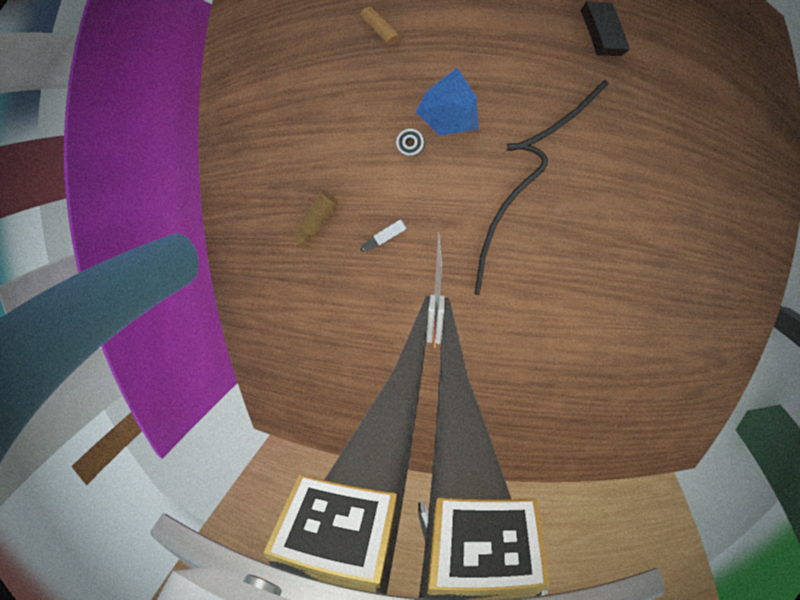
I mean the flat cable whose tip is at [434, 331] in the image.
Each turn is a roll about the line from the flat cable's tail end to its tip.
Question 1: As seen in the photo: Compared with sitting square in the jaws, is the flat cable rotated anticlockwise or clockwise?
anticlockwise

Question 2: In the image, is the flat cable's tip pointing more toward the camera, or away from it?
away

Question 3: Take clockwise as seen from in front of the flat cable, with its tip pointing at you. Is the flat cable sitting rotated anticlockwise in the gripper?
no

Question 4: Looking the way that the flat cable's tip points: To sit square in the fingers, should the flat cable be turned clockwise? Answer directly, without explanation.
yes
